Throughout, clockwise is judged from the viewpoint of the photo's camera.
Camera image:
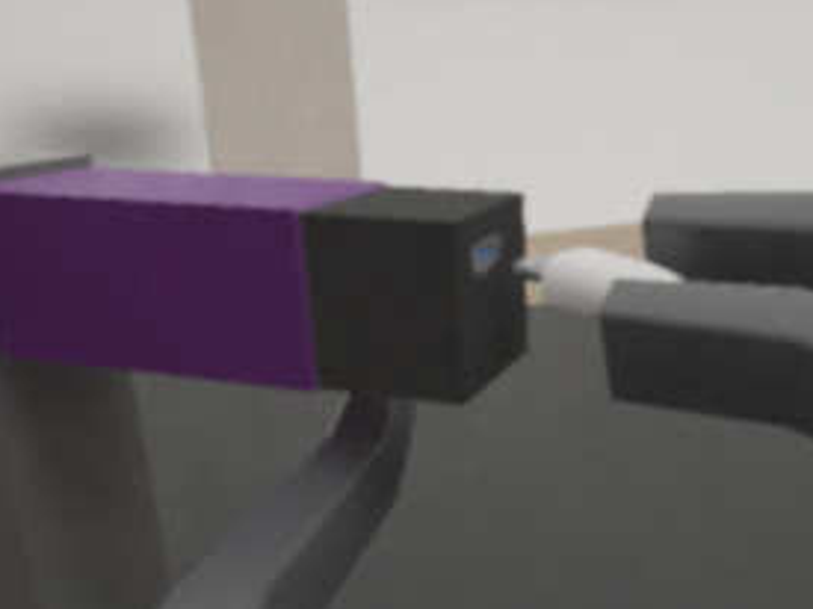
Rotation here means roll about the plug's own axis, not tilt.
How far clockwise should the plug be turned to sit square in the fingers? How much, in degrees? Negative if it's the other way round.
-23.7
